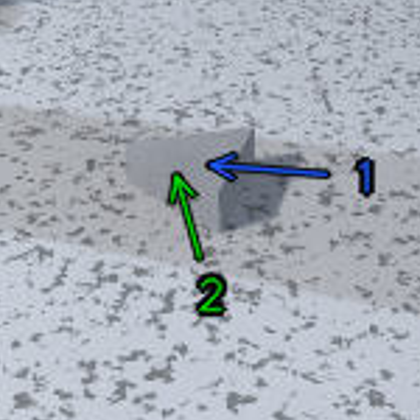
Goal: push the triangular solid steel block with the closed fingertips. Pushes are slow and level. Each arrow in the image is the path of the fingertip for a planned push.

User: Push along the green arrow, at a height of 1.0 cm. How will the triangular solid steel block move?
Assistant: It slides along with almost no turn.
